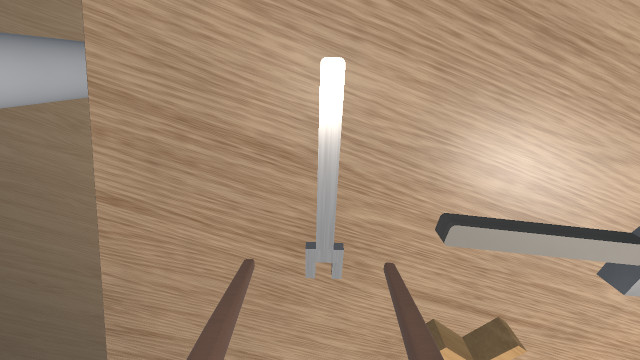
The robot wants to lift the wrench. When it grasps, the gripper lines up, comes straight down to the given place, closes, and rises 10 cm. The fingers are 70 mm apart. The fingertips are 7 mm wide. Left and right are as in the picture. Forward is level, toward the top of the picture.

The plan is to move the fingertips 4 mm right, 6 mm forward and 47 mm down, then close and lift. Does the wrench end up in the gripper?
No.
